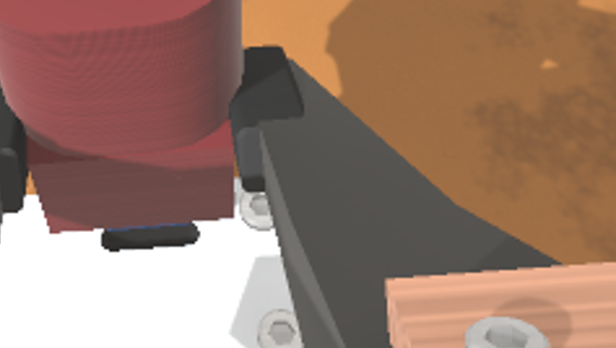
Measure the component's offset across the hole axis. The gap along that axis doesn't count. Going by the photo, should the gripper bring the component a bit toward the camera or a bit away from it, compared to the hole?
A bit away from the camera, 1.6 mm.
